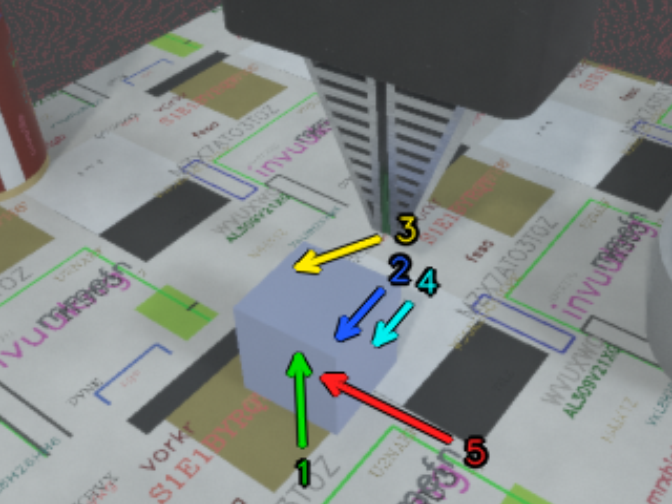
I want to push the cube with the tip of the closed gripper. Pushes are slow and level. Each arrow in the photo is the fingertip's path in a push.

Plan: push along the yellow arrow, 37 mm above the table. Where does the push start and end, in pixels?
From (377, 239) to (298, 267)

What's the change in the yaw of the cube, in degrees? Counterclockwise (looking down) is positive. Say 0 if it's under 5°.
19
